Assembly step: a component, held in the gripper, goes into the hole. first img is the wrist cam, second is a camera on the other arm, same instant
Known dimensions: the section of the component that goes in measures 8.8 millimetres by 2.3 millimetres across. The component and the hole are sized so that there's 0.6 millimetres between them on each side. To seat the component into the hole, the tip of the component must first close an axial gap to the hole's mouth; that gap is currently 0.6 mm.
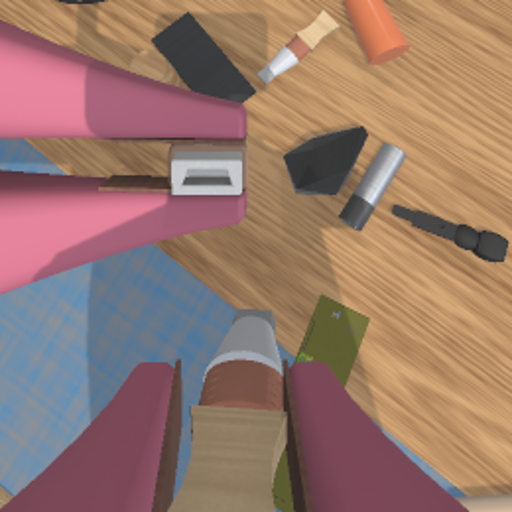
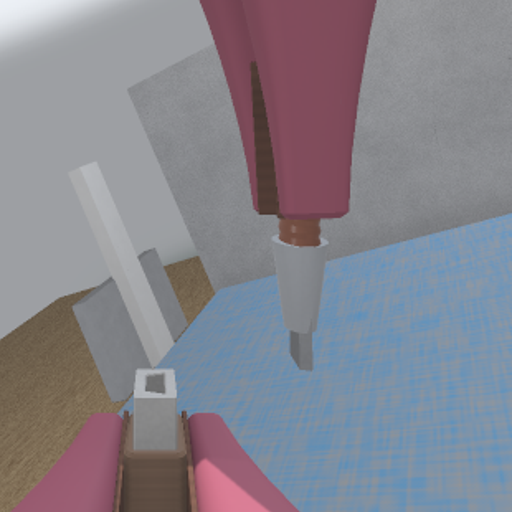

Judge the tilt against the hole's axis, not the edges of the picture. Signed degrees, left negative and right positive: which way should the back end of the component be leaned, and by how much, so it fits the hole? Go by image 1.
+6°

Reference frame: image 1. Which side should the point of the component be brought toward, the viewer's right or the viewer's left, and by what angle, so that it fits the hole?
The viewer's left, 6°

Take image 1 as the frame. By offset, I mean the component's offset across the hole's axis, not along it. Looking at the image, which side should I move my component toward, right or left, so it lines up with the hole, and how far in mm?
Left, 9.7 mm

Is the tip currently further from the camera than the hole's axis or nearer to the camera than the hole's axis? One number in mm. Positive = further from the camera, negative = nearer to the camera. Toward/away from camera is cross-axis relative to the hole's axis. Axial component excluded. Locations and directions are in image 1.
28.7
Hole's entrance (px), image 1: [206, 177]
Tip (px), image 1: [254, 314]
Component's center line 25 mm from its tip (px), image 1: [244, 385]
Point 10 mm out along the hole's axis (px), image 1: [204, 191]
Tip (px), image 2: [300, 361]
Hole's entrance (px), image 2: [155, 382]
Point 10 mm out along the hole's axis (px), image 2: [155, 324]
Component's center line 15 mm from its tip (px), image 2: [299, 285]
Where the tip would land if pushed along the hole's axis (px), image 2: [300, 365]
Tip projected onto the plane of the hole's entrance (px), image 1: [254, 313]
